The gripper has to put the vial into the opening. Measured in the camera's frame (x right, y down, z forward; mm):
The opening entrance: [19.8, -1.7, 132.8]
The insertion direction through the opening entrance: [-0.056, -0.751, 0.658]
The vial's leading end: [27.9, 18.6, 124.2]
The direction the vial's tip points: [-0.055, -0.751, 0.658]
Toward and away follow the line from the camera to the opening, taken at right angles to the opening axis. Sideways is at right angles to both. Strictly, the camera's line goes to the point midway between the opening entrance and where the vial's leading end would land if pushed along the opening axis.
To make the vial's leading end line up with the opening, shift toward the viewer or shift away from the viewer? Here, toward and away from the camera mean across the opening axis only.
toward
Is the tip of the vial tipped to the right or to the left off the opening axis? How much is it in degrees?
0 degrees
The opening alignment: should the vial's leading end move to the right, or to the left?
left
